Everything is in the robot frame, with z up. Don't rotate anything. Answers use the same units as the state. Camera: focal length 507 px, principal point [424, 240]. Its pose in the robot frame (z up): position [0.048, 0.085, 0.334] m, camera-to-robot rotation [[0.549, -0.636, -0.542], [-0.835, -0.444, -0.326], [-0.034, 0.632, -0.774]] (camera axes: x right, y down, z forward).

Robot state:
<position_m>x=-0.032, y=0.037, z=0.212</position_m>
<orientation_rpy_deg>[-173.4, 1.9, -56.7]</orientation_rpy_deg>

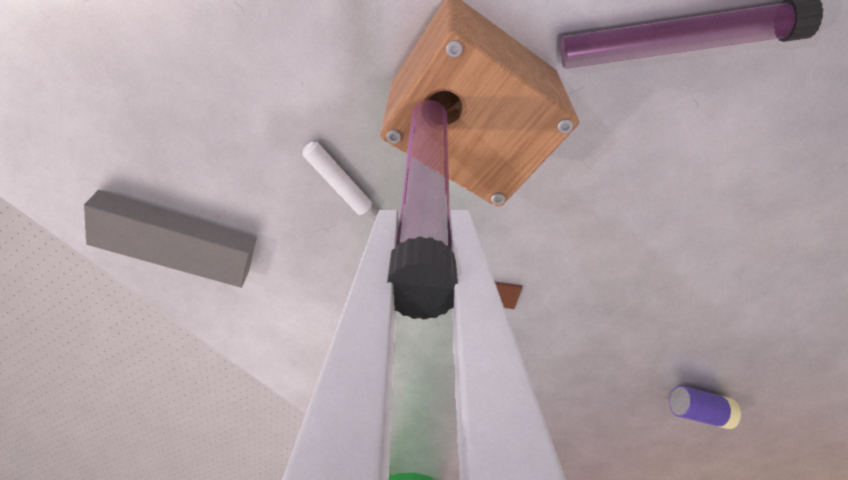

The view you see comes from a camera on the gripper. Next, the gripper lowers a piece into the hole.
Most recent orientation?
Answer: [-173.4, 1.9, -56.7]

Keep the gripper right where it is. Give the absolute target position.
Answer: x=-0.032, y=0.037, z=0.212

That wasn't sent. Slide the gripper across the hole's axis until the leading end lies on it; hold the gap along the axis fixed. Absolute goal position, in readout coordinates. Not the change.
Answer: x=-0.028, y=0.032, z=0.212
